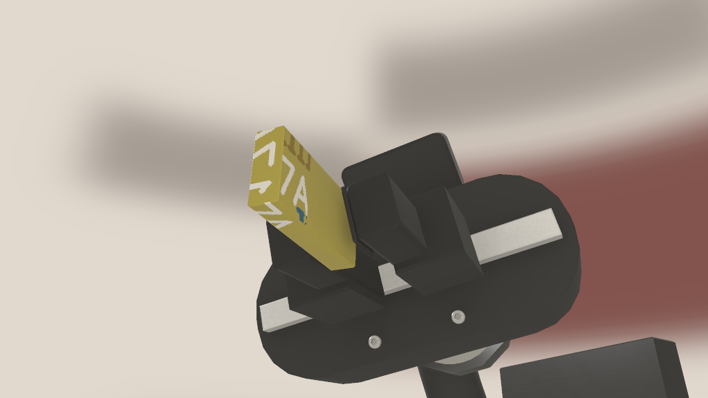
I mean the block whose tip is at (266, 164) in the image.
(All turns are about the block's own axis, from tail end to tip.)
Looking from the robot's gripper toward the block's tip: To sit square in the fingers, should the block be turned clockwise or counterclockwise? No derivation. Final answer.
Clockwise

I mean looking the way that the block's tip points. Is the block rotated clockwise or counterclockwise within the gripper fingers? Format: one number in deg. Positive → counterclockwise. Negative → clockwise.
11.4
